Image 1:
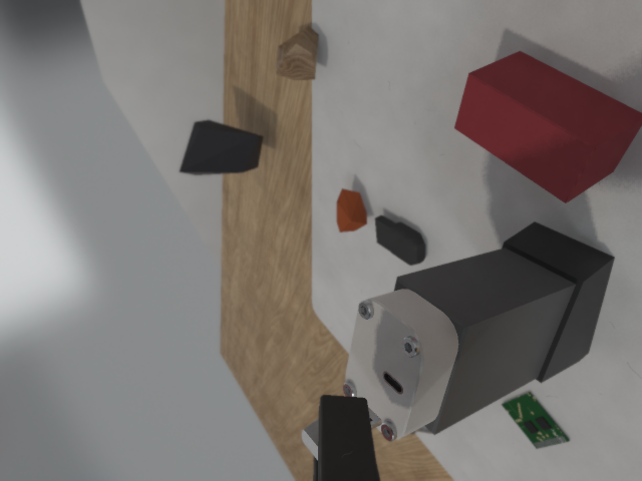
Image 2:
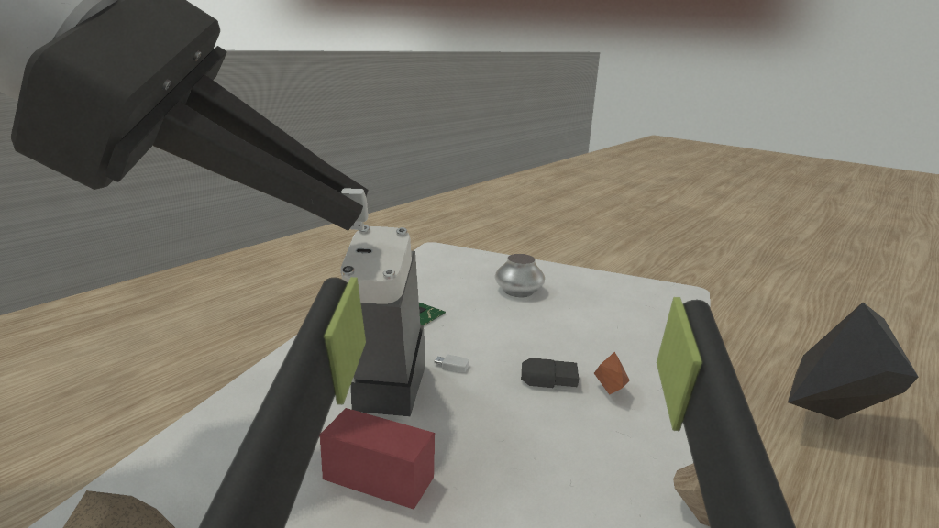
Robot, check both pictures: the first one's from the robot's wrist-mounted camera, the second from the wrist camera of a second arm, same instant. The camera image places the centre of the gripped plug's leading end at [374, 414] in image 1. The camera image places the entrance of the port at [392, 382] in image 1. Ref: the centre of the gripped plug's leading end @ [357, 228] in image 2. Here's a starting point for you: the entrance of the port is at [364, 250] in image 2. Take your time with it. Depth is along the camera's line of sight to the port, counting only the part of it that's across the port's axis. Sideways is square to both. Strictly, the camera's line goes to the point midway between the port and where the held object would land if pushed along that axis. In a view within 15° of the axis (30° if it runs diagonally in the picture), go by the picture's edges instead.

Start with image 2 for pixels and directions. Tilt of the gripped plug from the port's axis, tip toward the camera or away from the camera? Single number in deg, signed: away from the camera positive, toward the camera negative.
-3
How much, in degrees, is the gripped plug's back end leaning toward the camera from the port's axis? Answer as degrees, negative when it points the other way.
-3
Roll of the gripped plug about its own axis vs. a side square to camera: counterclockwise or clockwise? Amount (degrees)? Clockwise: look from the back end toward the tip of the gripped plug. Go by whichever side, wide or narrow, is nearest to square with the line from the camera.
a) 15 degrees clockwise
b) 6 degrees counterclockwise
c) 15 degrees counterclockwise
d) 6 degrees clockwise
a
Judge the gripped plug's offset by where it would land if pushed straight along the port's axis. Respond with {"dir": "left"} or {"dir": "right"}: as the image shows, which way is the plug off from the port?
{"dir": "left"}
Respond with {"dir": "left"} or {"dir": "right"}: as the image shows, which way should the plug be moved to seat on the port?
{"dir": "right"}
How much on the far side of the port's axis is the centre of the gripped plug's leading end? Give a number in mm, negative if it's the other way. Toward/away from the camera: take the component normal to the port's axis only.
6.9
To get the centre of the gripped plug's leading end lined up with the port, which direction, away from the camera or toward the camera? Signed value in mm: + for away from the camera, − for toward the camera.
-6.9
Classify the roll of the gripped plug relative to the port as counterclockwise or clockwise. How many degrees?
3 degrees counterclockwise
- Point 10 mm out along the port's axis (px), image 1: [370, 392]
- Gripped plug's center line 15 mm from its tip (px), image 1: [337, 433]
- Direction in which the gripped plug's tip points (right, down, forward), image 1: [0.82, -0.20, 0.53]
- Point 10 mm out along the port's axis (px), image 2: [362, 236]
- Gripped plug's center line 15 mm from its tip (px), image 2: [354, 206]
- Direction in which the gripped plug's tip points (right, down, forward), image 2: [-0.02, 0.79, 0.61]
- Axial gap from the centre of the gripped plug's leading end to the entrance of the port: 10.8 mm
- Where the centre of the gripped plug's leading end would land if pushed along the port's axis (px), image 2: [359, 243]
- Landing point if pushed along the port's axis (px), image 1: [397, 403]
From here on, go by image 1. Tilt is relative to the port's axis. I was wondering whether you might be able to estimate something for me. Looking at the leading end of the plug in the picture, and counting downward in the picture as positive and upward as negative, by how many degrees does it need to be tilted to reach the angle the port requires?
+2°
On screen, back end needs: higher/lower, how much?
Higher, 2°
